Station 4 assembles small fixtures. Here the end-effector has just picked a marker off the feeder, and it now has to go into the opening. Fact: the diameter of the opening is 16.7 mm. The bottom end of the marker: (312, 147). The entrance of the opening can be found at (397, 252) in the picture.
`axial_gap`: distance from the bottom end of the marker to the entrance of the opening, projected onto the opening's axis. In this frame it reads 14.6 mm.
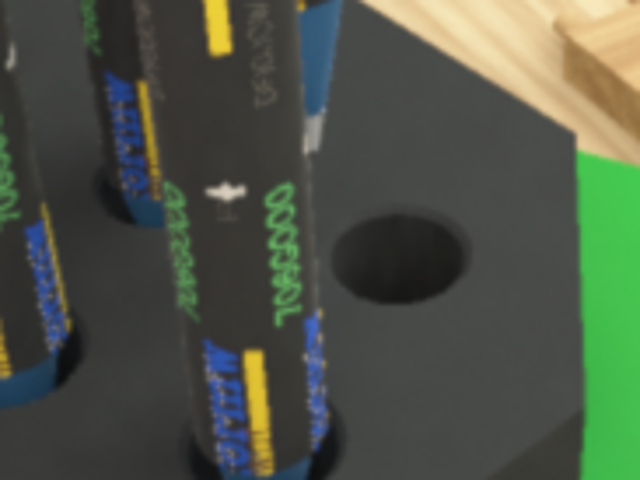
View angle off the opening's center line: 47.9°
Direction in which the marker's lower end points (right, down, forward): [0.06, 0.74, 0.67]
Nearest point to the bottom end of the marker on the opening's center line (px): (394, 160)
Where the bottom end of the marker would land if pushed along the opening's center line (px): (318, 238)
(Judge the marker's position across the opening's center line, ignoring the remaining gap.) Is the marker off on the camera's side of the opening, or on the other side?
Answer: the other side
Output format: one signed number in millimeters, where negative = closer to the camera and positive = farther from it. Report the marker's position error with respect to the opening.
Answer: 3.3
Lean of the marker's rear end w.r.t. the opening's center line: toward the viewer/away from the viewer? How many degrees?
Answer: 3.0° toward
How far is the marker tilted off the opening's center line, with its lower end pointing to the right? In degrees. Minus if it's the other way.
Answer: 2.2
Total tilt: 3.7°
